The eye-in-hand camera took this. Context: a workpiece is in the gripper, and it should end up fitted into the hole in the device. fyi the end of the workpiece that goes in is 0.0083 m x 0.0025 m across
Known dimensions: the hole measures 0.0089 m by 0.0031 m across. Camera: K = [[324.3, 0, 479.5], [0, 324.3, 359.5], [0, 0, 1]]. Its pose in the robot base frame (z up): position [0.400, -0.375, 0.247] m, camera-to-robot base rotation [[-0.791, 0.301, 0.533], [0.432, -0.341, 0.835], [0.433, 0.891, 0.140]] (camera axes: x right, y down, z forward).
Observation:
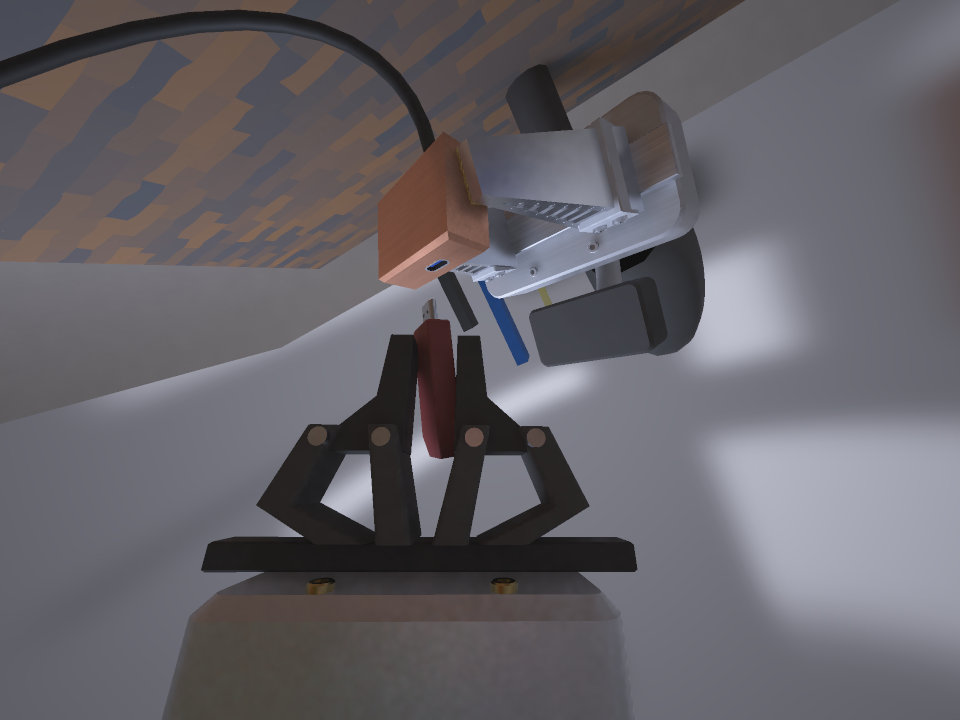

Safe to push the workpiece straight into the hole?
No. Tilt the workpiece's tail end 3° left, pivoting on its tip. Twist it 15° clockwise, as seen from its tail end. Shift the workpiece 3 mm right. Then slide it straight in.
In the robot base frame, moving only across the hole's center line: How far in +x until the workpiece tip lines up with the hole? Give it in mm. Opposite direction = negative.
-2
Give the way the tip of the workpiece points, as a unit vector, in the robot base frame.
[-0.12, 0.41, -0.90]
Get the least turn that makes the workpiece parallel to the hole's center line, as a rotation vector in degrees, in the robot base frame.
[1, 3, 1]
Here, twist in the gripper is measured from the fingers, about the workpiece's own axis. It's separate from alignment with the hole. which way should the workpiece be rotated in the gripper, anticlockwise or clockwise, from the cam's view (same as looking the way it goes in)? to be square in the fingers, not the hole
anticlockwise
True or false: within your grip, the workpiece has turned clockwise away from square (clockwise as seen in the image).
True
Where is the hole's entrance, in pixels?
[437, 265]
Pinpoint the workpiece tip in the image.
[428, 303]
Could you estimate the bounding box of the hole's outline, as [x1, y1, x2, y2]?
[426, 260, 447, 270]
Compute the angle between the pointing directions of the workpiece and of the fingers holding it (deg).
14
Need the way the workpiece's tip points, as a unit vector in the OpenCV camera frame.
[-0.12, -0.98, 0.15]
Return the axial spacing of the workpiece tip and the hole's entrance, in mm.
12
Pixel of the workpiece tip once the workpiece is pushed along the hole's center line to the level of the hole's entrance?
[427, 265]
